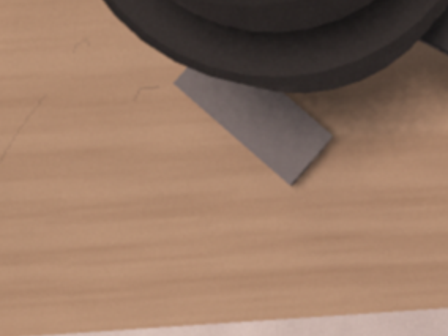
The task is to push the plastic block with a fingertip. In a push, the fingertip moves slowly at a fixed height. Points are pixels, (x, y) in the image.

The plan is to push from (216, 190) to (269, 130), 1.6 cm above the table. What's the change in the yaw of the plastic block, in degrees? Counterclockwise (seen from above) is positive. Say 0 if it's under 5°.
23
